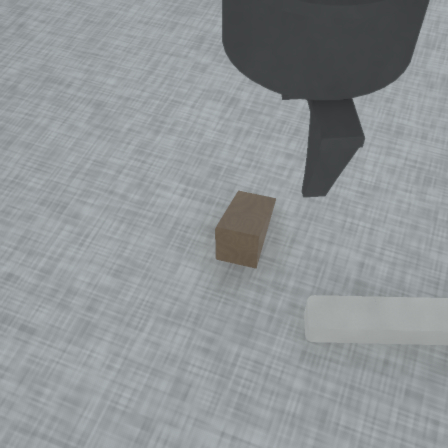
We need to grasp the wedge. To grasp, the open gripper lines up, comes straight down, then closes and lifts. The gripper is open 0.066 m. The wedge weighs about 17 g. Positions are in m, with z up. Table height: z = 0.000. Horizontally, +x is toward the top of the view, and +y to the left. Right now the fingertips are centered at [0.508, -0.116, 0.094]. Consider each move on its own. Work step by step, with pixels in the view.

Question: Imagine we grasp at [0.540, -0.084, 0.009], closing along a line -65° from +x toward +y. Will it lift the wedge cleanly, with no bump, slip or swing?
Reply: Open fingertips: [191, 215] and [280, 184]
Their height above the table: 0.009 m
Way in: clear.
The fingers overlap it by 0.006 m from their tips.
They meet a corner or a slope.
That's too steep for friction to hold.
Answer: No

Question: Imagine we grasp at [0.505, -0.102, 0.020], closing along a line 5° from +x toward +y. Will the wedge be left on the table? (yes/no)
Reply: Open fingertips: [260, 190] and [273, 276]
Their height above the table: 0.020 m
Way in: clear.
The fingers overlap it by 0.010 m from their tips.
They meet a corner or a slope.
That's too steep for friction to hold.
Answer: yes
